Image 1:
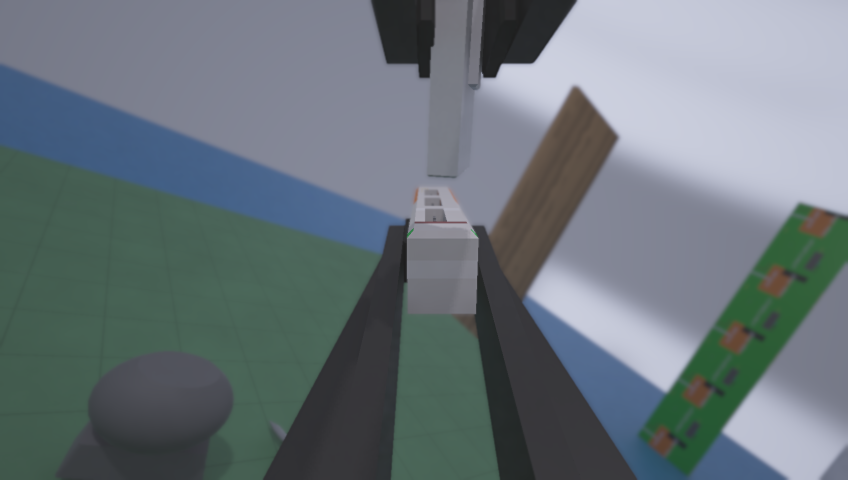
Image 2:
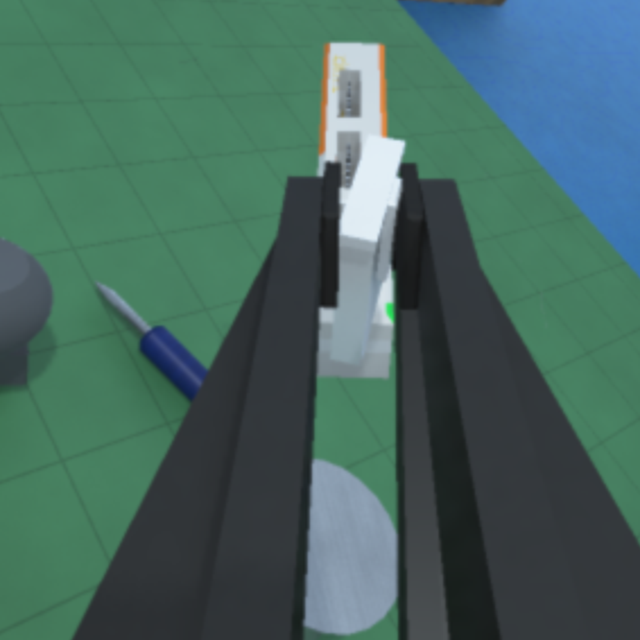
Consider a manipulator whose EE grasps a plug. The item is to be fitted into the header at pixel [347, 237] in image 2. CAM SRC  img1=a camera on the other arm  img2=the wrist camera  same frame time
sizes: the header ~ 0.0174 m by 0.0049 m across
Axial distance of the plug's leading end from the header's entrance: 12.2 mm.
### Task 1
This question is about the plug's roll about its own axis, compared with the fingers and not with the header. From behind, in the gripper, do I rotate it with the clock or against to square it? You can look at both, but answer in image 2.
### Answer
against

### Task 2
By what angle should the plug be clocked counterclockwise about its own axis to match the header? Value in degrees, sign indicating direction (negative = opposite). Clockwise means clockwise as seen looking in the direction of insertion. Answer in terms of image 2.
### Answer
12.5

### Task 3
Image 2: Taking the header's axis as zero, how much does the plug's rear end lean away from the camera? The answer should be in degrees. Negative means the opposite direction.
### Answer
-1.8

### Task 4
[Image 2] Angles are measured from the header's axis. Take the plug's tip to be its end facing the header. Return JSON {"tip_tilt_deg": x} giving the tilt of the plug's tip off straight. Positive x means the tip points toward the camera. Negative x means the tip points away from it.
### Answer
{"tip_tilt_deg": -1.8}
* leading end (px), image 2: (358, 317)

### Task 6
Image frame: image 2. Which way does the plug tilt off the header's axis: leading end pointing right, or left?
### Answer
left
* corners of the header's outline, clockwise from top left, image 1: (424, 208), (443, 208), (447, 221), (424, 221)
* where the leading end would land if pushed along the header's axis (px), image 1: (449, 244)

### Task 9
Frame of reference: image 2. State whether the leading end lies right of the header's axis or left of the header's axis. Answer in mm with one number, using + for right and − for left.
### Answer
2.3

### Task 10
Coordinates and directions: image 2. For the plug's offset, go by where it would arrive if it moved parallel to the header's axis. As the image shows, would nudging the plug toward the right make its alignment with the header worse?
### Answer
Yes
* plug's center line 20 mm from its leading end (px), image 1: (457, 37)
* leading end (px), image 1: (450, 172)
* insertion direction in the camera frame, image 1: [0.00, 0.97, 0.24]
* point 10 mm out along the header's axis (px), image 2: (348, 198)

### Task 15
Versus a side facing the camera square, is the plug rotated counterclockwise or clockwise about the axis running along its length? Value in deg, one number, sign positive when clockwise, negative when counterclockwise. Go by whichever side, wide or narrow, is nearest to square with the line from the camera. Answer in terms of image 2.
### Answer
7.7
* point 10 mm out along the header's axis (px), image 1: (435, 173)
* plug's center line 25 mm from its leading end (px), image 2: (370, 204)
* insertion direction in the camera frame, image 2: [0.00, 0.71, 0.71]
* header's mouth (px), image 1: (434, 214)
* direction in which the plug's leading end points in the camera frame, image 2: [-0.03, 0.68, 0.73]
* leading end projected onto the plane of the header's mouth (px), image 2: (355, 364)

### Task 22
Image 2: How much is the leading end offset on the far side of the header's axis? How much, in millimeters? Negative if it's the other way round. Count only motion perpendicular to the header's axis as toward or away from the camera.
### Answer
-28.2

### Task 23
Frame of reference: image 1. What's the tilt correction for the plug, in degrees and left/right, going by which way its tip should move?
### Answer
2.1° right

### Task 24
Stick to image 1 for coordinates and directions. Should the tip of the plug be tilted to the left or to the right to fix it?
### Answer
The tip should be tilted to the right.
